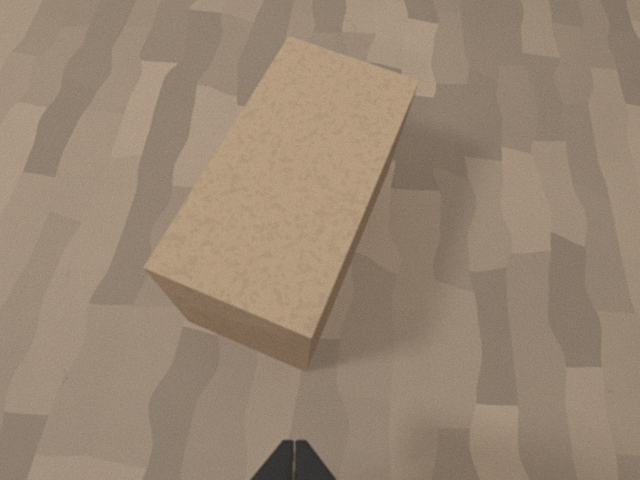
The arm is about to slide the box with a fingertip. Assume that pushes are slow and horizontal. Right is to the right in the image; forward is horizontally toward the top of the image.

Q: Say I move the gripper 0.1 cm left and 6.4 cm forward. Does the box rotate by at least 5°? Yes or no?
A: No

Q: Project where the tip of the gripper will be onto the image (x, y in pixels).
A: [297, 243]

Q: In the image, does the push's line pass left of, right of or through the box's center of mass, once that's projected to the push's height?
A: Through it

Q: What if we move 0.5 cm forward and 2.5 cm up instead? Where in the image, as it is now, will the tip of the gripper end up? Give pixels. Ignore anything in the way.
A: [294, 438]

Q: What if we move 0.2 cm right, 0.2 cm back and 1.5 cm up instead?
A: [304, 473]

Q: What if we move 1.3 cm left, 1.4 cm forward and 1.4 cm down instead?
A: [254, 410]
